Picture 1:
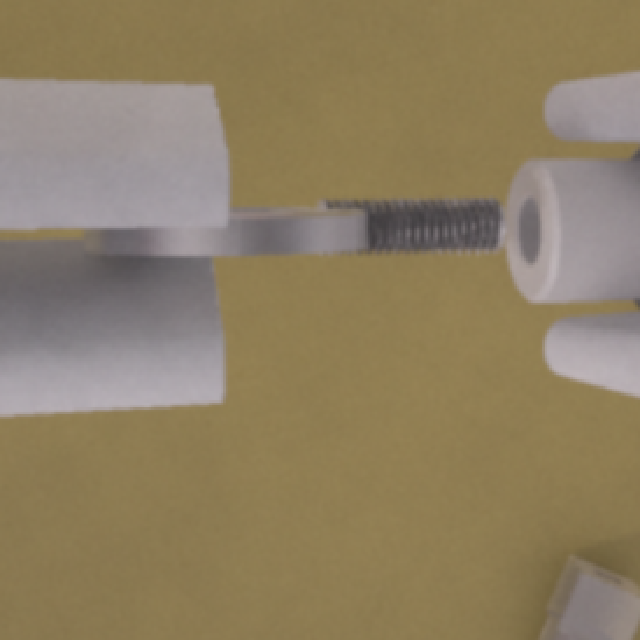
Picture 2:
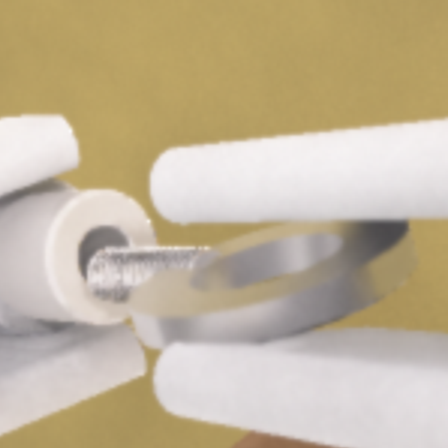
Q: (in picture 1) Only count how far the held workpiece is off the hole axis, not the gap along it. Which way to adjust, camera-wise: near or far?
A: Far.

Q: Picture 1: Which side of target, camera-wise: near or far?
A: Near.

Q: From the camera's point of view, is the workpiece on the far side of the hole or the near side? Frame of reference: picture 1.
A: The near side
